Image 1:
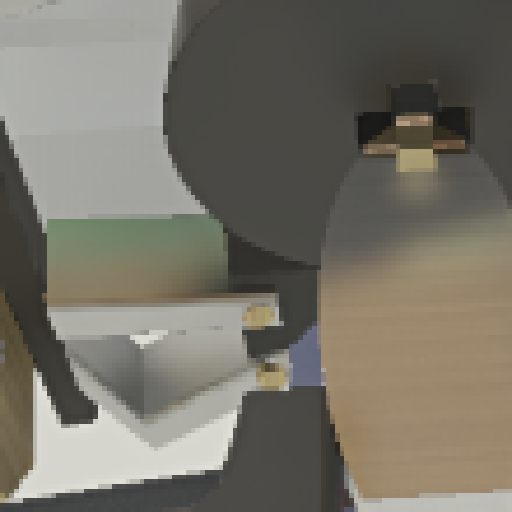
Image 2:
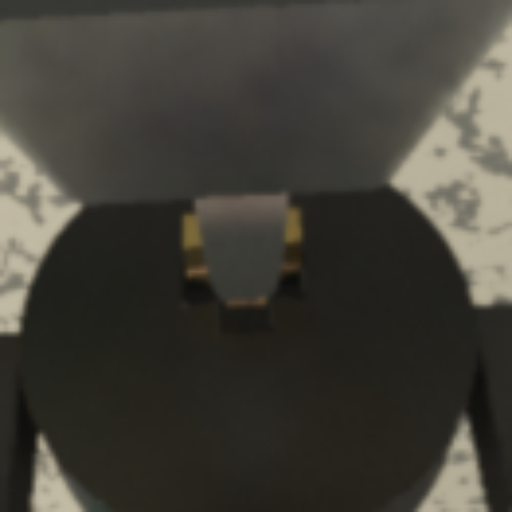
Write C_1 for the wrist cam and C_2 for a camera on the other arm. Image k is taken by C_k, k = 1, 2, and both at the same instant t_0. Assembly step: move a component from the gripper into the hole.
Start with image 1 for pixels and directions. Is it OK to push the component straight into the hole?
Yes. It's lined up and straight, so slide it straight in.

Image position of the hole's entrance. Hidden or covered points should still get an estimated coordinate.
(414, 129)

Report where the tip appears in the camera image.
(414, 131)

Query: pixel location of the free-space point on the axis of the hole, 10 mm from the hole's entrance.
(417, 183)

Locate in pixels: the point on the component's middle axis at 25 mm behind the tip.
(423, 274)

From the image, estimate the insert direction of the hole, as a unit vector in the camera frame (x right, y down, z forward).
[-0.04, -0.74, 0.67]

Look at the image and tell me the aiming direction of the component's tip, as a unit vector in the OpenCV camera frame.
[-0.05, -0.74, 0.67]

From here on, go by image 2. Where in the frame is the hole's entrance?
(243, 278)

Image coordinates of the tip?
(244, 277)

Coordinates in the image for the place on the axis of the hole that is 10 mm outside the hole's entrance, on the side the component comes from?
(240, 231)

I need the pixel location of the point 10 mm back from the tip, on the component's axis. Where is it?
(241, 230)

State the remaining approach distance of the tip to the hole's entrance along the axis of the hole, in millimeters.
0 mm

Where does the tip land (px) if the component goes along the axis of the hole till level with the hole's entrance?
(244, 278)

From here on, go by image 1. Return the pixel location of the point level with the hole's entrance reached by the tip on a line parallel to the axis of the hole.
(414, 130)

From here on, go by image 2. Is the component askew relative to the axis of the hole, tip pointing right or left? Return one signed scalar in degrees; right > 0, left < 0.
0
